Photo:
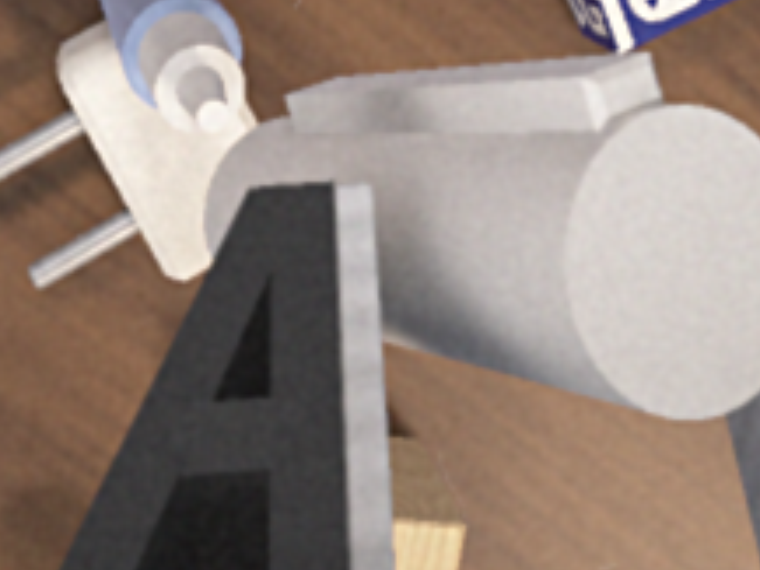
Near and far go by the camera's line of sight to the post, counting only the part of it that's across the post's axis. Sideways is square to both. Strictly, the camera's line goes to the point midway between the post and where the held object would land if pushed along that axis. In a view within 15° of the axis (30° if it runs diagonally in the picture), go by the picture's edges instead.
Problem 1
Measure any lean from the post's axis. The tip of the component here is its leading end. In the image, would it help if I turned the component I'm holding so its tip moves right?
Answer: Yes

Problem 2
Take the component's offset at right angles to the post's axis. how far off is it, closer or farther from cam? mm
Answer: farther, 1.5 mm

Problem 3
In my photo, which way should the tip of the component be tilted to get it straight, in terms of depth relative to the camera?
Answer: Toward the camera

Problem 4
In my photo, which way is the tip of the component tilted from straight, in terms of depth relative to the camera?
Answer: Away from the camera

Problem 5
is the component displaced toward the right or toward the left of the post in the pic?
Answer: toward the right

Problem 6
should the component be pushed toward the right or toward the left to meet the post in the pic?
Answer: toward the left

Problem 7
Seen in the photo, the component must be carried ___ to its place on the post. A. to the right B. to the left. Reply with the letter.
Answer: B
